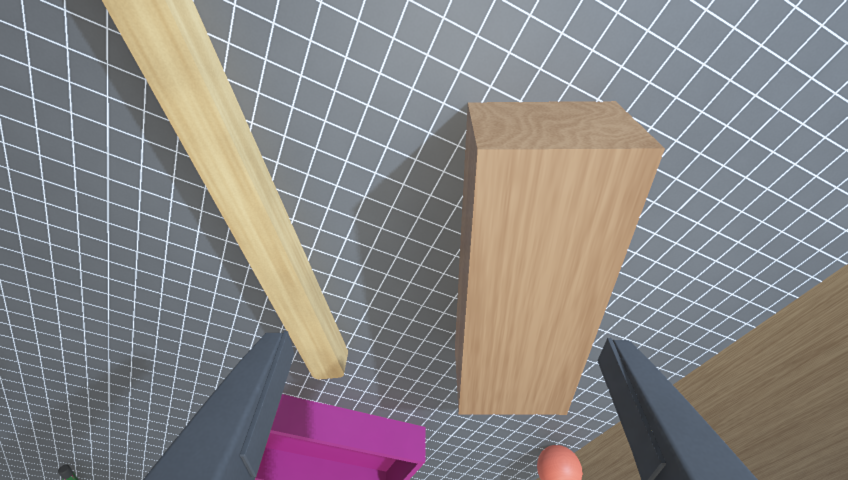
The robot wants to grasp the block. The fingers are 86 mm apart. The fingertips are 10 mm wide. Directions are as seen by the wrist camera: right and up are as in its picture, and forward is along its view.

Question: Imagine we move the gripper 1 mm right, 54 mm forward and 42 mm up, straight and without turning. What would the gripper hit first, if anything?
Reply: The block

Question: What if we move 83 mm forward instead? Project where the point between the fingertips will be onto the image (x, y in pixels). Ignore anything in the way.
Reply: (437, 301)

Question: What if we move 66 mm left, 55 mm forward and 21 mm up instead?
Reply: (277, 261)

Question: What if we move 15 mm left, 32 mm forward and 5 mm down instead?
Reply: (400, 338)

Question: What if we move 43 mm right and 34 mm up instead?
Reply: (601, 222)

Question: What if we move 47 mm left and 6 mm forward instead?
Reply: (283, 340)

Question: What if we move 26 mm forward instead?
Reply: (442, 326)

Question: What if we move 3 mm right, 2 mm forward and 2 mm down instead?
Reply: (456, 351)

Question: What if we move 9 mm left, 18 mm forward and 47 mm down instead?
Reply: (415, 479)
